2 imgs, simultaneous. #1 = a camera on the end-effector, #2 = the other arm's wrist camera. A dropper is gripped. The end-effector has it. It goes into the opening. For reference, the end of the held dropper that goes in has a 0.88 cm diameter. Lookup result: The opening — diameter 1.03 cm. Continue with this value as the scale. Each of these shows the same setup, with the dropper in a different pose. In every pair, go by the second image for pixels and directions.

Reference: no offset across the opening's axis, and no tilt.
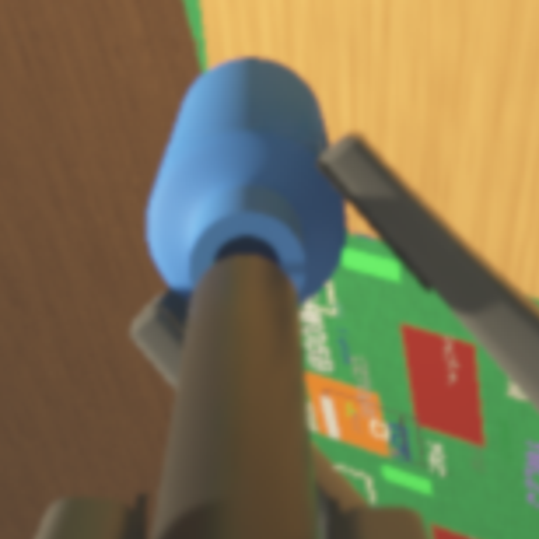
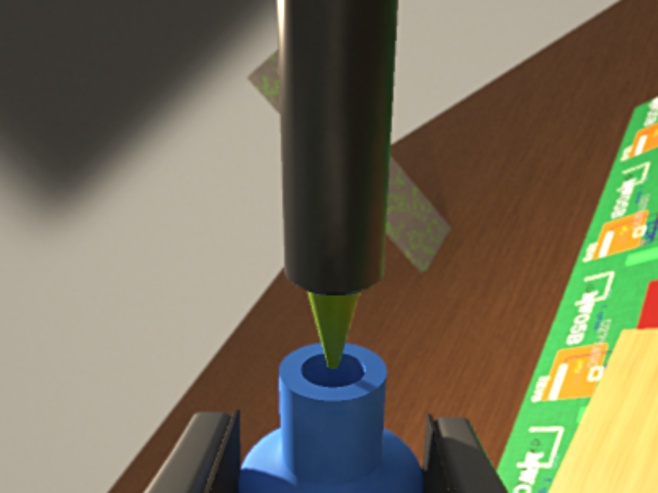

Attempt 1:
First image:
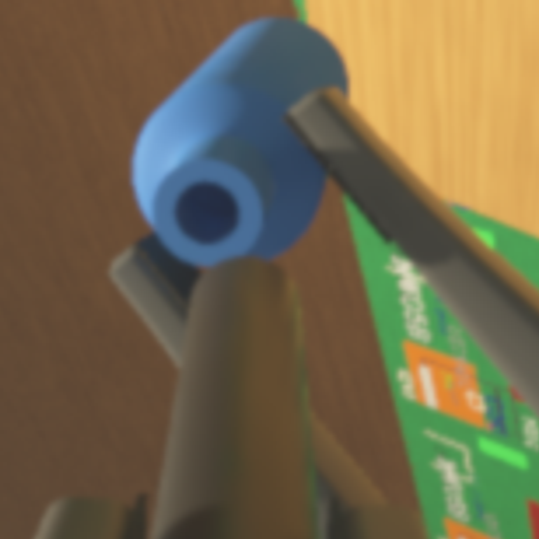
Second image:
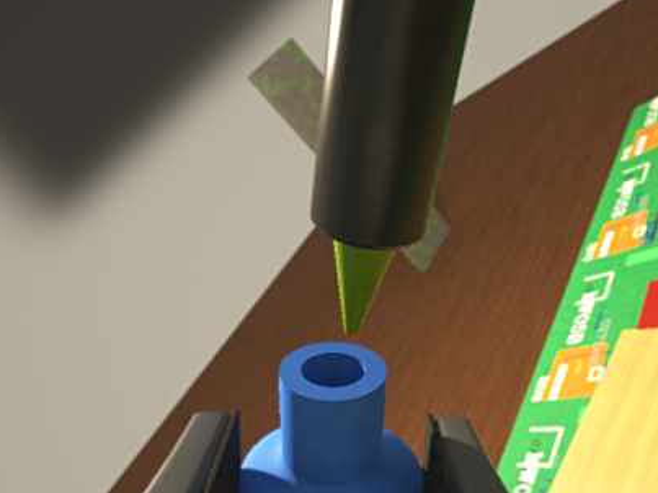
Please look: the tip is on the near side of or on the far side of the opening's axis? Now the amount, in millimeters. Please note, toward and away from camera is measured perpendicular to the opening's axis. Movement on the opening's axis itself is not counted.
near side, 8.8 mm

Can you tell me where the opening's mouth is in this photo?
[333, 369]

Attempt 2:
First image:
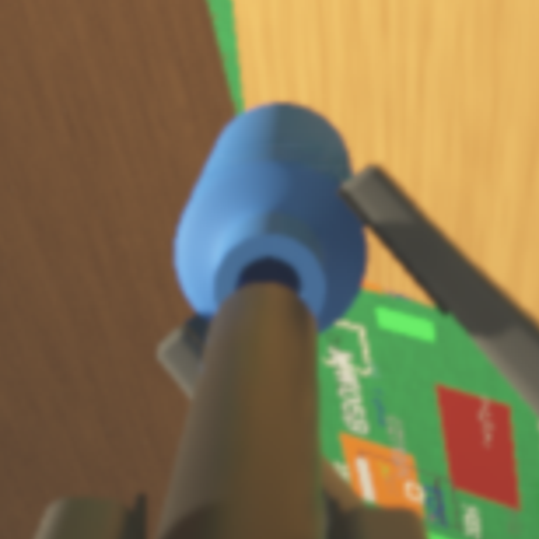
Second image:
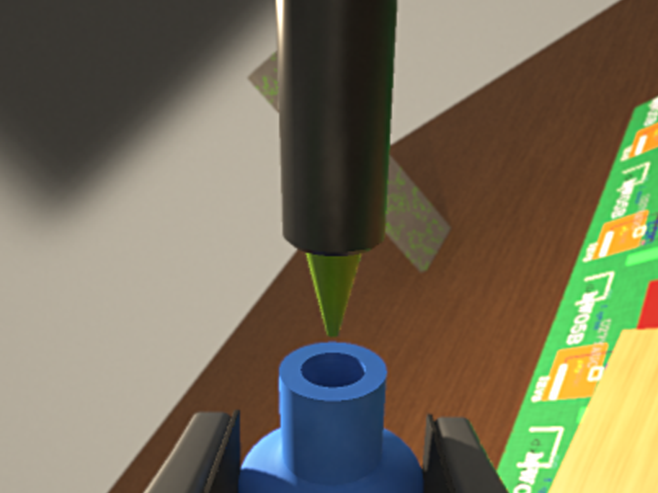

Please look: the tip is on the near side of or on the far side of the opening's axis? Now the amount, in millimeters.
near side, 0.2 mm

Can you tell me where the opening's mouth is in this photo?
[333, 369]

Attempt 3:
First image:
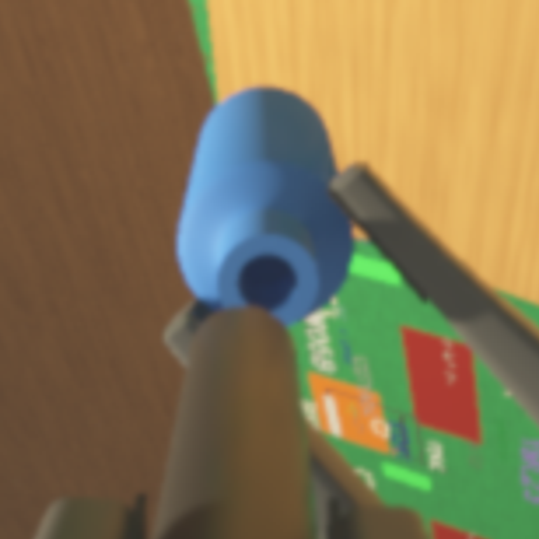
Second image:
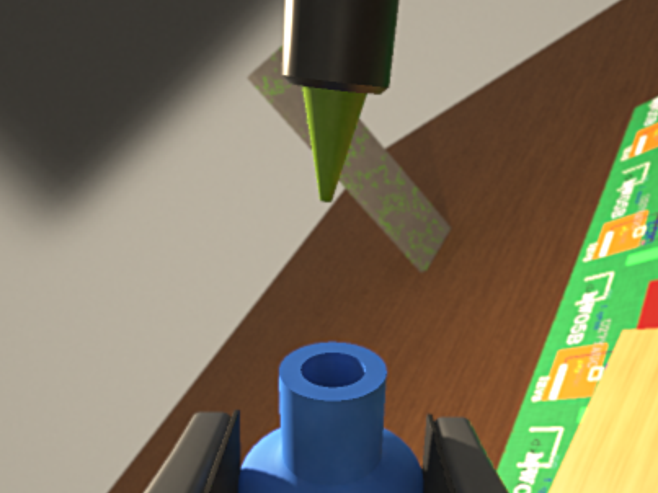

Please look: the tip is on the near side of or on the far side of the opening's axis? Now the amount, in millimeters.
far side, 3.7 mm

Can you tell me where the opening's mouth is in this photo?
[333, 369]

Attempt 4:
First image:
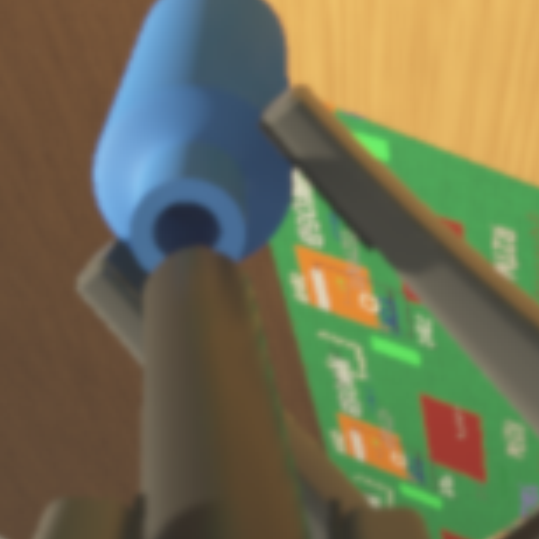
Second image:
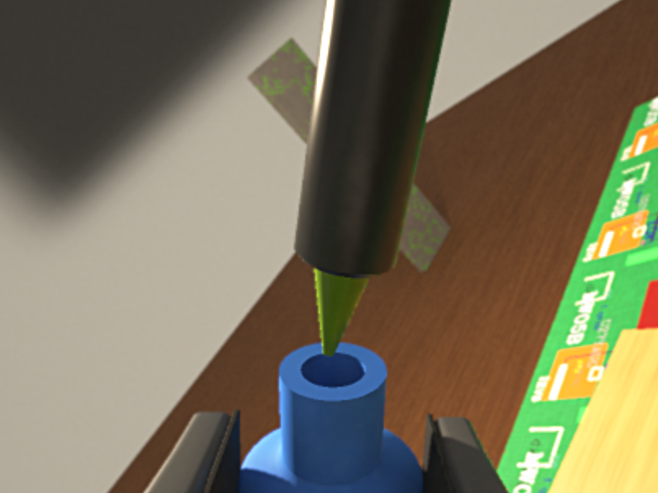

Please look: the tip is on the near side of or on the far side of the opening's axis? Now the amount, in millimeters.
near side, 2.6 mm

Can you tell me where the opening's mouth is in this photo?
[333, 369]

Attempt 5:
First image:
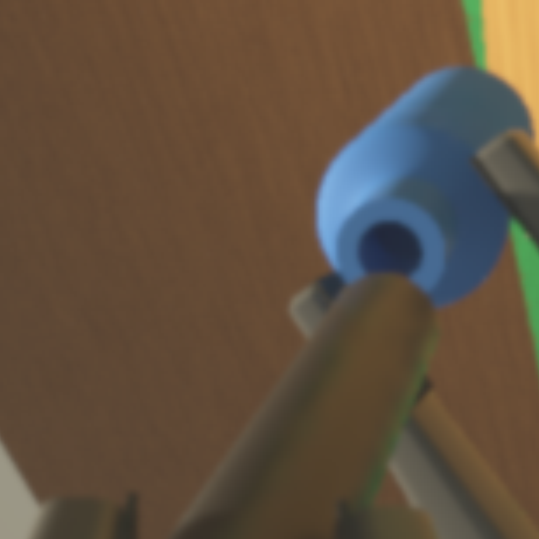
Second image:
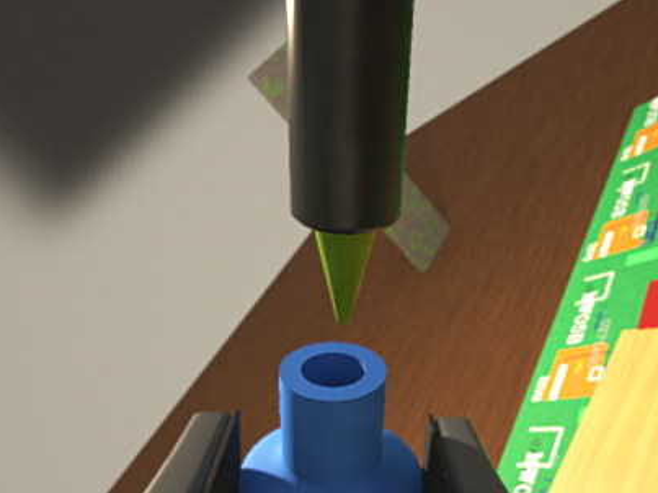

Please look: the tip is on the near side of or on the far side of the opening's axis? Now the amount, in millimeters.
near side, 4.4 mm

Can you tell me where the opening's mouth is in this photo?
[333, 369]
